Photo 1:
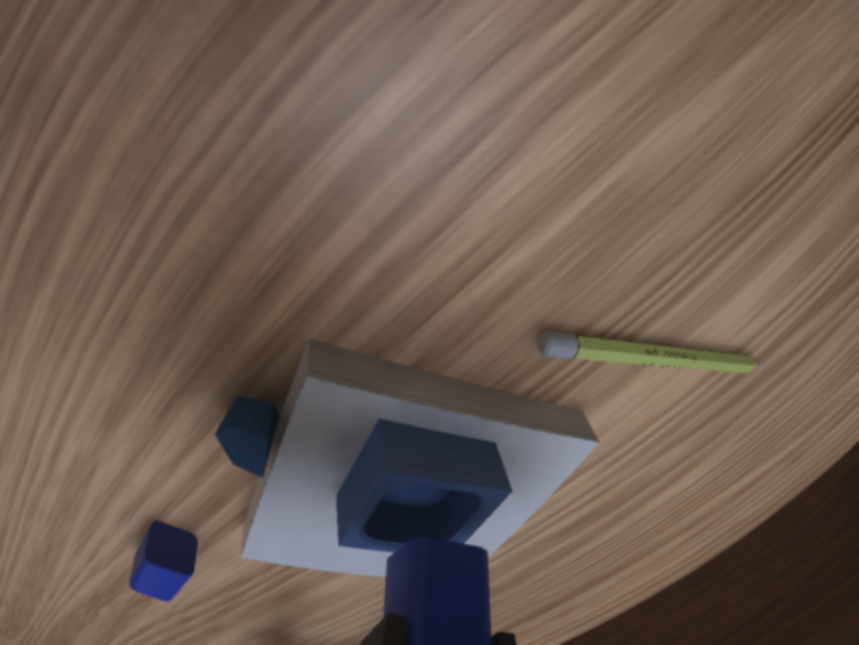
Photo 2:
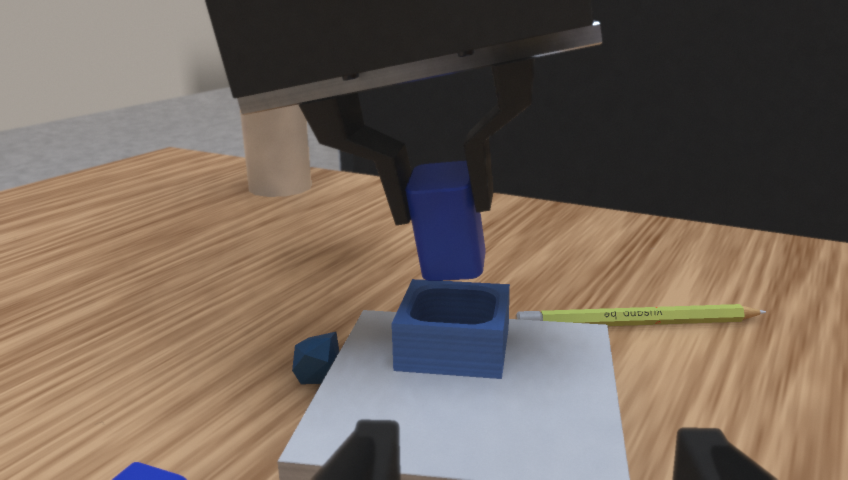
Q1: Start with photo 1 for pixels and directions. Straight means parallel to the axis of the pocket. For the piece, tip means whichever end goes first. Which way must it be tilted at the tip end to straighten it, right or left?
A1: left

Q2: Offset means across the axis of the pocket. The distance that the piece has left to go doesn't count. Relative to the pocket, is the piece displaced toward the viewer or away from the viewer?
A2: Toward the viewer

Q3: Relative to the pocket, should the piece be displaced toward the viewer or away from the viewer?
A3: Away from the viewer

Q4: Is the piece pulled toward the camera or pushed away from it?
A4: pulled

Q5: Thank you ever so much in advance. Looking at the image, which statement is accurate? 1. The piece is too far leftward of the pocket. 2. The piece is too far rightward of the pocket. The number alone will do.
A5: 2

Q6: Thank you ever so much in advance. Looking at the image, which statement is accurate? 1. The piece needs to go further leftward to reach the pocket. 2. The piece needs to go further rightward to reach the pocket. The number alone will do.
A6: 1

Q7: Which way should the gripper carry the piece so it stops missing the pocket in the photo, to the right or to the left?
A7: It should carry it to the left.

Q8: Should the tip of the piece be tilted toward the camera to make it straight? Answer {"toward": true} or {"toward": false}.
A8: {"toward": false}
